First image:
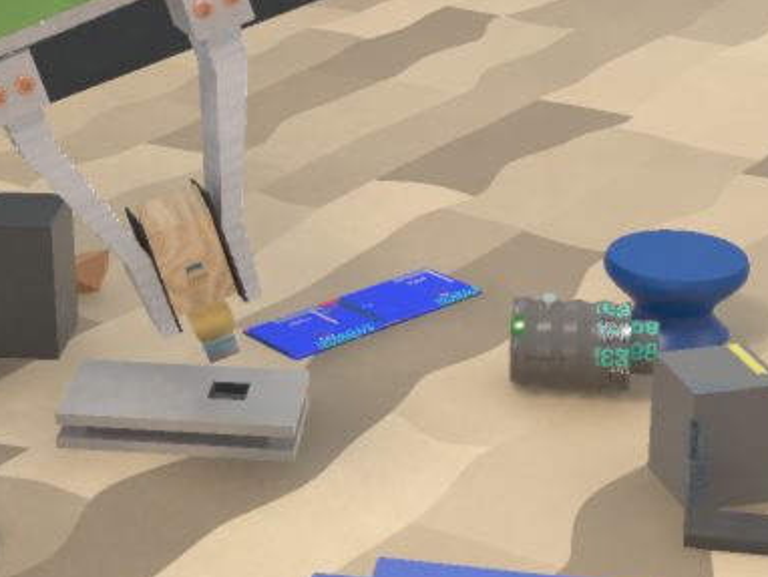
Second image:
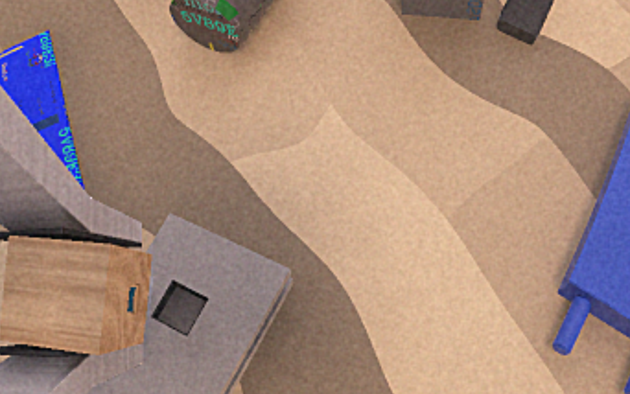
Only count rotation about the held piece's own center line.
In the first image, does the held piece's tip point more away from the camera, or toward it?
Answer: away

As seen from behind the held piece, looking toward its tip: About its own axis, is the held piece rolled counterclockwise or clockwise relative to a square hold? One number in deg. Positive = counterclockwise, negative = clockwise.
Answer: -7
